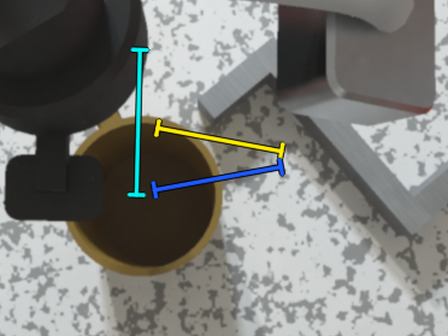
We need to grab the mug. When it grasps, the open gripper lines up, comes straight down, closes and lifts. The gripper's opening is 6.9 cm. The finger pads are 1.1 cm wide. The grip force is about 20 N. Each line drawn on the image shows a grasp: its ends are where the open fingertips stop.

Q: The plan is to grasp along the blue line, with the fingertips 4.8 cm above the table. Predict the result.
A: It's held firmly, and lifts cleanly.
